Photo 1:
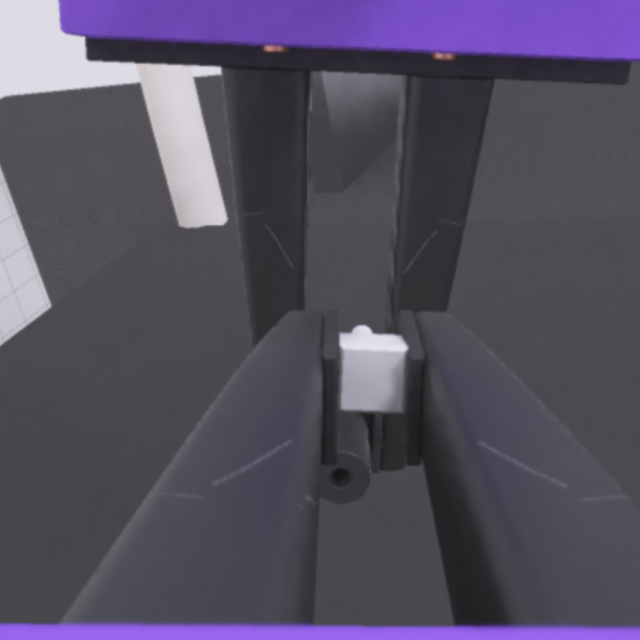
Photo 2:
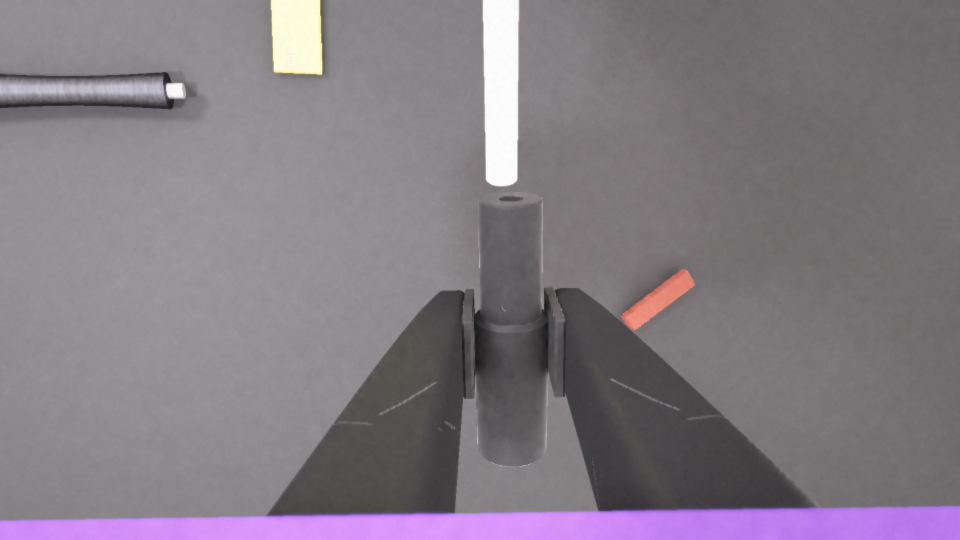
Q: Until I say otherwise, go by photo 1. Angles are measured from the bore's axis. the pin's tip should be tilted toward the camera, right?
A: yes
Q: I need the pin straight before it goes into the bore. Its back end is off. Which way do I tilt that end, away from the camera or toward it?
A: Away from the camera.
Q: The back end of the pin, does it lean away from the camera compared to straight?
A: No
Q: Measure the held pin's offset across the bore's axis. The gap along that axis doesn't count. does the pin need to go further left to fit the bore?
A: yes
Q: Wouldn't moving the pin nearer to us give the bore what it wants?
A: No
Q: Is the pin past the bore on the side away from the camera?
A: No
